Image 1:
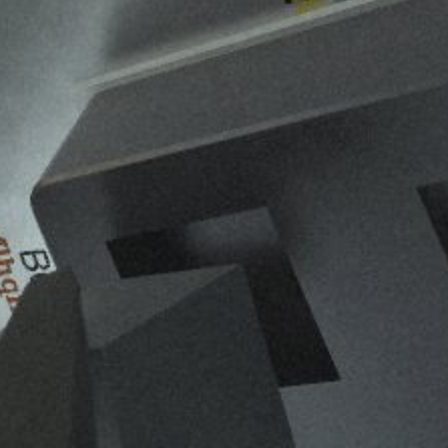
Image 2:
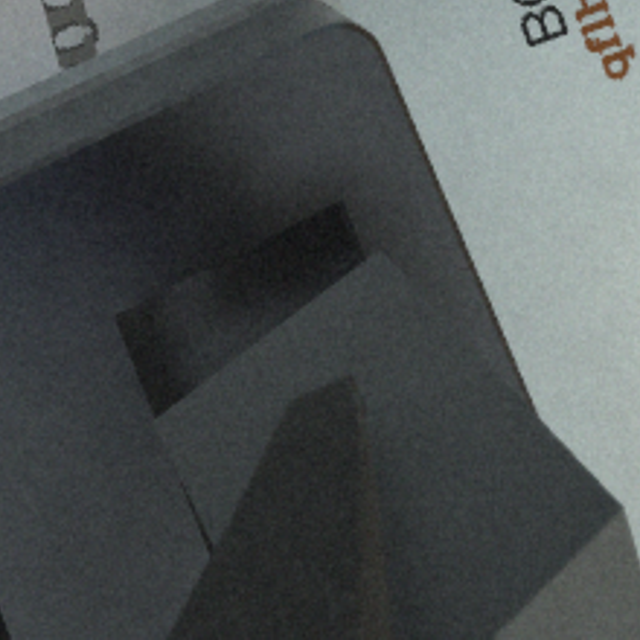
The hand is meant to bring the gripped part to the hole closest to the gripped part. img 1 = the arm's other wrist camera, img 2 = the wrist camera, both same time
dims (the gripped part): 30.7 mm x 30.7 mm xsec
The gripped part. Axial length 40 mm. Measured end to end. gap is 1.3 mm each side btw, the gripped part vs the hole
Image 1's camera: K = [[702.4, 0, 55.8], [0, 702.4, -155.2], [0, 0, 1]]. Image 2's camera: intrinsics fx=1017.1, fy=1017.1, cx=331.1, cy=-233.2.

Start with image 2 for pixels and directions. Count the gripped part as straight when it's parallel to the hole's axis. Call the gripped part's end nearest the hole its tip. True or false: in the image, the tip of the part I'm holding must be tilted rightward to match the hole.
True

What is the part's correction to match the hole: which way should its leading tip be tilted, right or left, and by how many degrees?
Right, 15.6 degrees

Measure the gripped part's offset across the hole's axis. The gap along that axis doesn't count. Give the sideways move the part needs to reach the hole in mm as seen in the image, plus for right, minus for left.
-3 mm

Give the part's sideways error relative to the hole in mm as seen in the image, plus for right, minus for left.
+3 mm

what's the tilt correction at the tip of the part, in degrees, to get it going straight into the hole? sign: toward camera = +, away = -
-21.9°

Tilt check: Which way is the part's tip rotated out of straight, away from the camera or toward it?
The tip is rotated 21.9° toward the camera.

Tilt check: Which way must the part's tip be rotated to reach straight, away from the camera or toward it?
The tip must be rotated 21.9° away from the camera.

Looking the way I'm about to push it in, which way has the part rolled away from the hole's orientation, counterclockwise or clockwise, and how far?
Counterclockwise, 2.3°.

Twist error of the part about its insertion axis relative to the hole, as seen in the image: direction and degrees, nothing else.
counterclockwise 2.3°

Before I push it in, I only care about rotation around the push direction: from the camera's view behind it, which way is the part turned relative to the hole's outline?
Counterclockwise
